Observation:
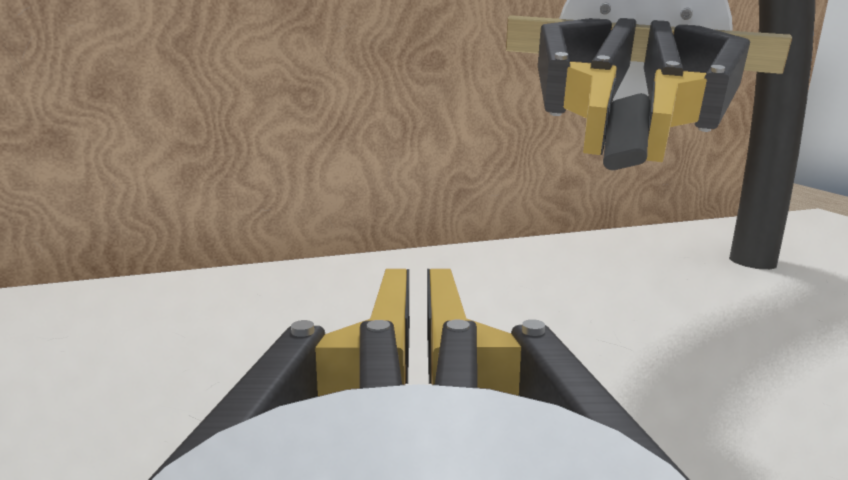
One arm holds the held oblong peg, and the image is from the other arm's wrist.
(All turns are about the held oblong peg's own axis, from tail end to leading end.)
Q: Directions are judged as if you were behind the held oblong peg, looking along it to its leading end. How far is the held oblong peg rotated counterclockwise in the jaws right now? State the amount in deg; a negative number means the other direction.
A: -23.3
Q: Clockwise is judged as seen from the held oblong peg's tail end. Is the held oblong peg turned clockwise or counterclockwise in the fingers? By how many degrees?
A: Clockwise, 23.3°
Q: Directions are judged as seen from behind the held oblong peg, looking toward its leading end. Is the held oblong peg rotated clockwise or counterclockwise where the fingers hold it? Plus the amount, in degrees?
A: Clockwise, 23.3°
